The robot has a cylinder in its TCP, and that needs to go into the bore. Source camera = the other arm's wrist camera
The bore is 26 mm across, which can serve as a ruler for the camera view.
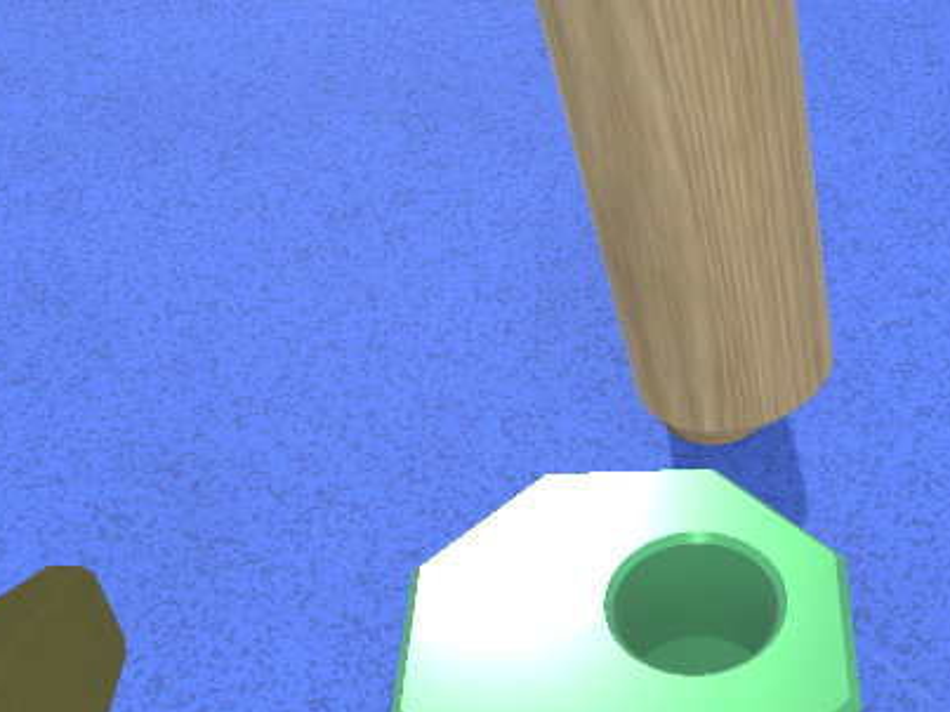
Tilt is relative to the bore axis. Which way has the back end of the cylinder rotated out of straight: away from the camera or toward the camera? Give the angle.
Away from the camera, 6°

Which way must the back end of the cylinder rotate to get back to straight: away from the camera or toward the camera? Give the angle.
Toward the camera, 6°

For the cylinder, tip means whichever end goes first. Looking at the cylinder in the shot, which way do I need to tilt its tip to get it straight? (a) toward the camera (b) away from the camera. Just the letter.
b

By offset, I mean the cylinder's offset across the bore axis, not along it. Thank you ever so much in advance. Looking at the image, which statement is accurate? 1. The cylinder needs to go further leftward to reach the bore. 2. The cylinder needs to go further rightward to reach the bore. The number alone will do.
1

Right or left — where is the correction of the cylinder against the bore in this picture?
Left

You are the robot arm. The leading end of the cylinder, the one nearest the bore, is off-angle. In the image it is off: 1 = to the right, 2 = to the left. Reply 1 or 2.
1

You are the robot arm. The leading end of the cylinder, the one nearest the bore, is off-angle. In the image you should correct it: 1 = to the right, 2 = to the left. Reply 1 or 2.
2
